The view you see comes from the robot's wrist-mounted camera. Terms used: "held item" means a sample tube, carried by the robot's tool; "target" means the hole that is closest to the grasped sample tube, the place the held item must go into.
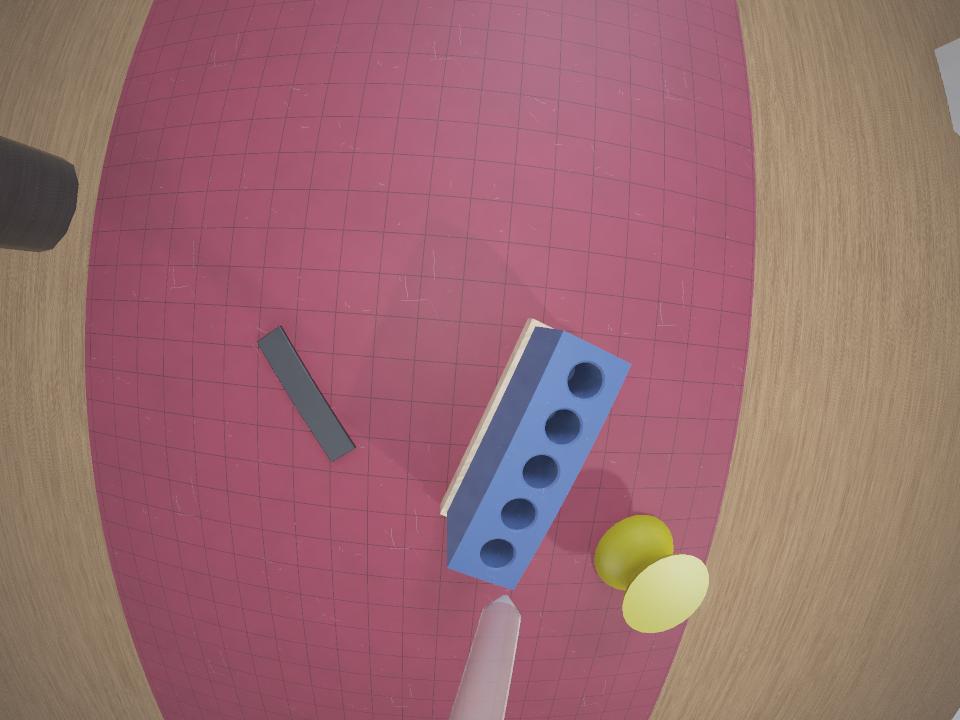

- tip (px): (505, 598)
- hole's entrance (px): (497, 554)
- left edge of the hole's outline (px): (480, 557)
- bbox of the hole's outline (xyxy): [480, 539, 514, 568]
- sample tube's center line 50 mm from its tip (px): (486, 679)
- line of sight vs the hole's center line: 31°
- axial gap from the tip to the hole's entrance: 44.6 mm
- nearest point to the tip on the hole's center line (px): (507, 606)
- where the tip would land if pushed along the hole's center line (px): (494, 547)

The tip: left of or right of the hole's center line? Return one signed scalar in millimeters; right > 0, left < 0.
-0.6

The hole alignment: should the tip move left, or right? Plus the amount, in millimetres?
right, 0.6 mm

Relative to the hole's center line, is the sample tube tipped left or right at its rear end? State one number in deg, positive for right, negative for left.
-13

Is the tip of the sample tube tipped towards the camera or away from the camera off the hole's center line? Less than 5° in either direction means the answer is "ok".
ok

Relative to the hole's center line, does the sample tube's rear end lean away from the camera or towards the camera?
towards

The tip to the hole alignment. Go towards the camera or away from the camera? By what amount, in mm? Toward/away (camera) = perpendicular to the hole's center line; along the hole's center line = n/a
away, 4.2 mm

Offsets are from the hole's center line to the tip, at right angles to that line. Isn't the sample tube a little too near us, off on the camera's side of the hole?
Yes
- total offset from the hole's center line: 4.3 mm
